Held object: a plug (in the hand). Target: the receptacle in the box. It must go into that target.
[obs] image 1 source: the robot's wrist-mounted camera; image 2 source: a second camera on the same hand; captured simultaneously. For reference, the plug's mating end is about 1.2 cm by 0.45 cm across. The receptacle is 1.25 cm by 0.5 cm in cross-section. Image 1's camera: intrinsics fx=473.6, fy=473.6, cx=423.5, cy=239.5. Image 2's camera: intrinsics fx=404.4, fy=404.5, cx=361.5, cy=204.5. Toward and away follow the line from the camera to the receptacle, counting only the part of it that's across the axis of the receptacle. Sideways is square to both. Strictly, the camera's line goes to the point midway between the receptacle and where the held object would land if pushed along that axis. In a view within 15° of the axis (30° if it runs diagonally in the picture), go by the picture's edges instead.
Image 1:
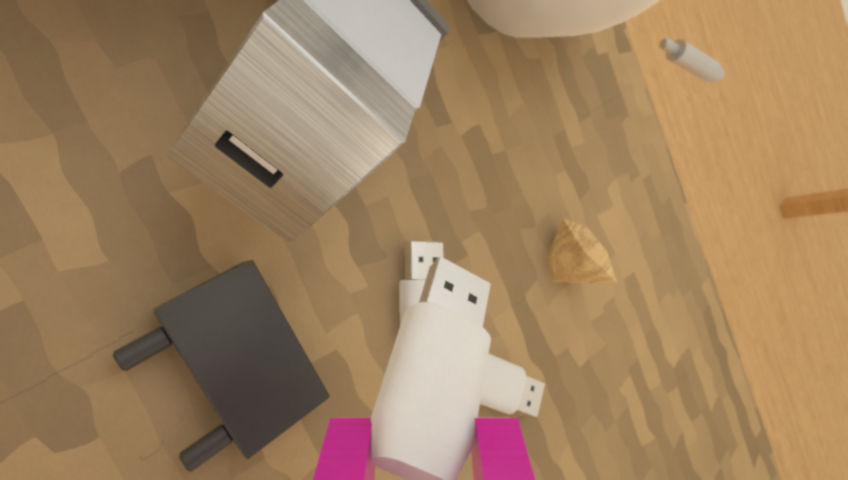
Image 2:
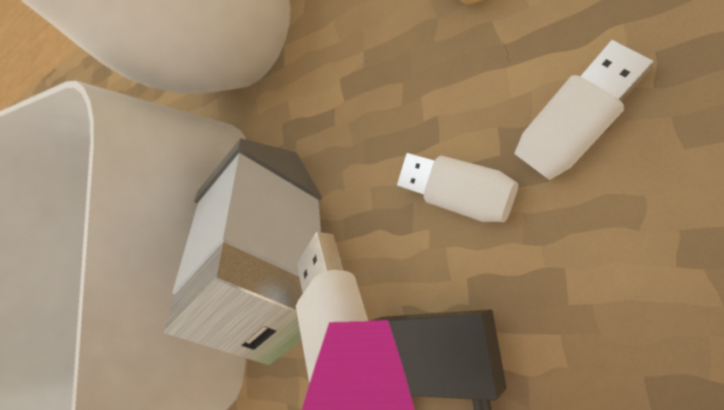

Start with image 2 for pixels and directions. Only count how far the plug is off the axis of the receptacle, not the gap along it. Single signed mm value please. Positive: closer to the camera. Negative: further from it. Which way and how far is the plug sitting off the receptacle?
43.1

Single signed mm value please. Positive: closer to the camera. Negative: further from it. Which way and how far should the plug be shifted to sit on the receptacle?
-43.1

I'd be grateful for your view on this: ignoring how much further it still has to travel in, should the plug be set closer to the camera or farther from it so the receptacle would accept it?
farther

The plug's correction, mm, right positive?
-14.1 mm

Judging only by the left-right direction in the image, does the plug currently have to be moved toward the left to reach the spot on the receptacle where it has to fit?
Yes

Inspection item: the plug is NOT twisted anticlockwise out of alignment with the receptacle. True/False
False

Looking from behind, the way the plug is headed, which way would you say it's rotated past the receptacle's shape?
Counterclockwise.

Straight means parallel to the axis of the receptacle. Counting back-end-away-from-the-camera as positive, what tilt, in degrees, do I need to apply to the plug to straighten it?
-6 degrees

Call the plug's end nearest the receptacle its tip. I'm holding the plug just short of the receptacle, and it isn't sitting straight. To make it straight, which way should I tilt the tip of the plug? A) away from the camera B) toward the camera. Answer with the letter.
A

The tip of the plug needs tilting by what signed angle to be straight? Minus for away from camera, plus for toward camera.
-6°

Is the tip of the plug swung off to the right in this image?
No.
